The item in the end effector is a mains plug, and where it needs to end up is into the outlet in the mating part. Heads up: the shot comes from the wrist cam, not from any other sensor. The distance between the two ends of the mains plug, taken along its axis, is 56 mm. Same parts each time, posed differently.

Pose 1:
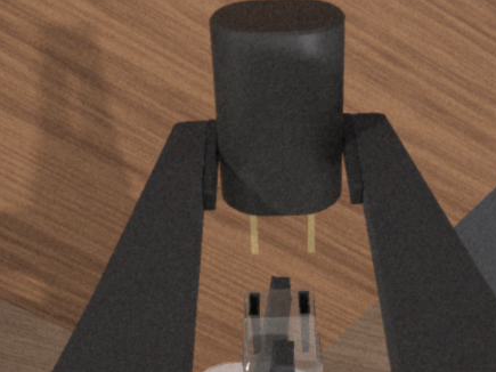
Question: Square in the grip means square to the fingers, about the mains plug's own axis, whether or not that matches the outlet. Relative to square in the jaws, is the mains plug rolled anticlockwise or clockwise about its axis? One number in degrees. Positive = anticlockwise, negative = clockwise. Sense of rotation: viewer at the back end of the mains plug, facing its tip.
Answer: 0
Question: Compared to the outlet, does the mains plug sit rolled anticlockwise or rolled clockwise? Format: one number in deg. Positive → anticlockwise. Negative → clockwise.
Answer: 0
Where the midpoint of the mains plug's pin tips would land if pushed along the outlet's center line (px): [286, 319]
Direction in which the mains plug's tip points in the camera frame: [0.04, 0.89, 0.46]
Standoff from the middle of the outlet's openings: 0.0246 m

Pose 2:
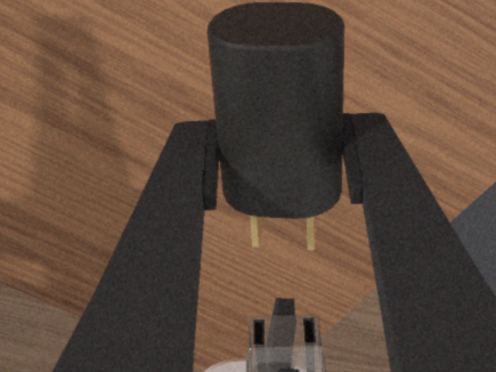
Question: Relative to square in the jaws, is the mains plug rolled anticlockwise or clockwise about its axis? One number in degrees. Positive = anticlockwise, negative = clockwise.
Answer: -8
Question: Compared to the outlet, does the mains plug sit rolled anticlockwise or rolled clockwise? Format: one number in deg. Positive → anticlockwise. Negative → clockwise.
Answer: -8
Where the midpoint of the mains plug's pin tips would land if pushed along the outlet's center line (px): [287, 316]
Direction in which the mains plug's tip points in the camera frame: [0.05, 0.84, 0.54]
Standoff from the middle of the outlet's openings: 0.0279 m

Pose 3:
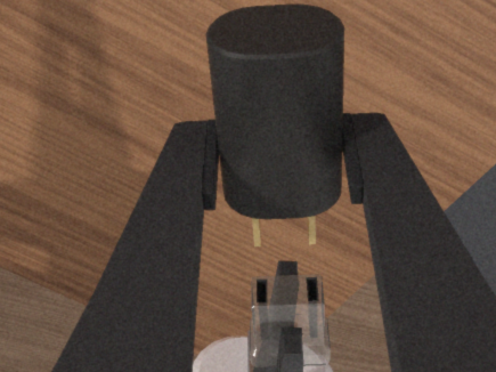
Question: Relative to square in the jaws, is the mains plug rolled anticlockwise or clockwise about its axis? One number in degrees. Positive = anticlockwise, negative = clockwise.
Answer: 0
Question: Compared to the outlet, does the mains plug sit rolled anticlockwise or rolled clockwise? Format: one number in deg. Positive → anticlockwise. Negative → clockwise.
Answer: 0
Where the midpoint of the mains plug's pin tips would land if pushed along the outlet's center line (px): [287, 289]
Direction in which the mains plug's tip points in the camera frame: [0.06, 0.81, 0.58]
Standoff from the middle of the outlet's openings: 0.0188 m

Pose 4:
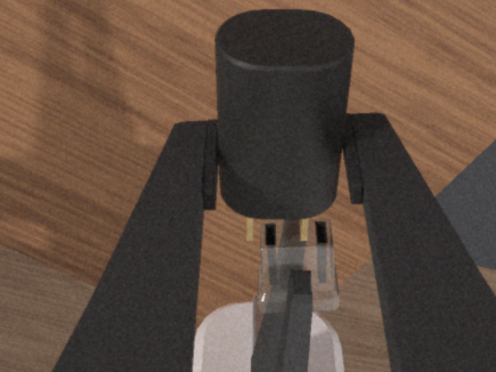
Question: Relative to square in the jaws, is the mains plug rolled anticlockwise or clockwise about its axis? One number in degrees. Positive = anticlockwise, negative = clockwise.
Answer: 0
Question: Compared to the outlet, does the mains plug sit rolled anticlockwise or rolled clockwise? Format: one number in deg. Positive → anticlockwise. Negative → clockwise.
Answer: 0
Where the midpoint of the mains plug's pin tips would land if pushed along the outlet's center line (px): [277, 250]
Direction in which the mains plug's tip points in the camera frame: [-0.01, 0.77, 0.64]
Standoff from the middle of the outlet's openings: 0.0065 m

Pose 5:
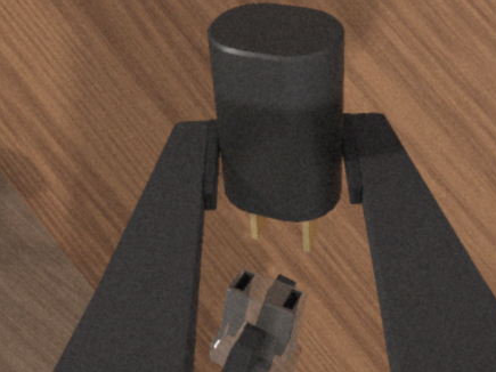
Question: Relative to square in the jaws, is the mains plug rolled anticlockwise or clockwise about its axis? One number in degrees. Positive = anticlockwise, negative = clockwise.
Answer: -21
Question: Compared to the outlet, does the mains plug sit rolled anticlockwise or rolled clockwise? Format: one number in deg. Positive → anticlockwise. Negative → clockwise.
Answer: 1
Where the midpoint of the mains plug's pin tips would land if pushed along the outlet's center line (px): [274, 288]
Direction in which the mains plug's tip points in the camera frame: [0.06, 0.81, 0.58]
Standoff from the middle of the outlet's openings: 0.0155 m

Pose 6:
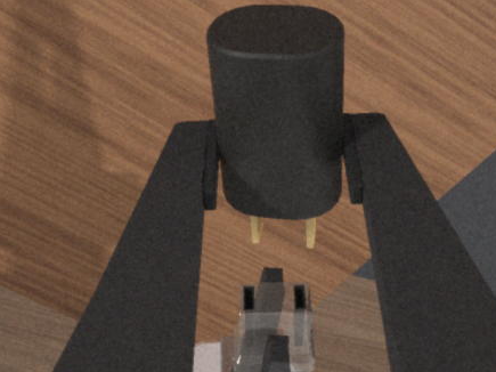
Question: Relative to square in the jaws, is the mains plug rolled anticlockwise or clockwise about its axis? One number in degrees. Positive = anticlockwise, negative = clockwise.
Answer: -10
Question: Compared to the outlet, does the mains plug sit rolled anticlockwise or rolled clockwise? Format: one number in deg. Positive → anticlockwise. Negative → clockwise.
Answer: -12
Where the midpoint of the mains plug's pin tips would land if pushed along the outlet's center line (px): [282, 290]
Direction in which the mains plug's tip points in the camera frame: [0.06, 0.81, 0.58]
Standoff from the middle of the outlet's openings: 0.0188 m
